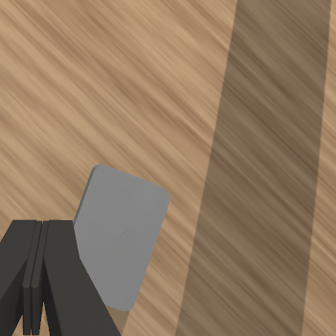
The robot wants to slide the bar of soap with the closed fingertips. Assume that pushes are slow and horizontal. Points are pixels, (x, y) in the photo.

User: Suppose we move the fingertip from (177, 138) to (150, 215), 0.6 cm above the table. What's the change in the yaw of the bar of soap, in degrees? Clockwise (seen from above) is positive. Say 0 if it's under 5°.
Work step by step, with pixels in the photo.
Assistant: In the photo, it goes mostly down.
The center of mass is at (111, 233).
The push's line passes right of the center of mass.
Pushing down, right of the center of mass, turns it clockwise.
Answer: 17
